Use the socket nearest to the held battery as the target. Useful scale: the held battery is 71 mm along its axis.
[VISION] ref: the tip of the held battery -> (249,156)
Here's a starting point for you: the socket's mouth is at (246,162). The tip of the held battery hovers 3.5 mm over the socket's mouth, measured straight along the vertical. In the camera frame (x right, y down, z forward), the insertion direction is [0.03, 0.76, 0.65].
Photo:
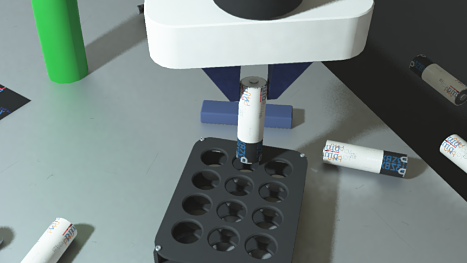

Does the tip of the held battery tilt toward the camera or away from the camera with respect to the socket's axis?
toward
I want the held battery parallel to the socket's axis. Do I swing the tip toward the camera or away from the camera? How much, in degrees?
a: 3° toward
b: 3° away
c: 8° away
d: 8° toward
c
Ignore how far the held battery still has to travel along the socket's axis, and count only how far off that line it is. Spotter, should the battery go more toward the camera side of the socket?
Yes
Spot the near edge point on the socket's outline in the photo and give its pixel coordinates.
(245,171)
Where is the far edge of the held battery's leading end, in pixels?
(249,150)
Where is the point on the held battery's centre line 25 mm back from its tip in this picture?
(250,131)
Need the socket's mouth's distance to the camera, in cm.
45.0 cm
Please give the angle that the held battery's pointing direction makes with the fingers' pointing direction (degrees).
14°
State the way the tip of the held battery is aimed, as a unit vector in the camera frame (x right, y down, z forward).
[0.00, 0.85, 0.53]
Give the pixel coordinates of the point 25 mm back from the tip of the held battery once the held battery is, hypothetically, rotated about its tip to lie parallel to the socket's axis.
(250,134)
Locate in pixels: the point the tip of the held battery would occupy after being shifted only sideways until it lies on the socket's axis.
(246,159)
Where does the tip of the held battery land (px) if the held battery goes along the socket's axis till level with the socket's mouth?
(248,159)
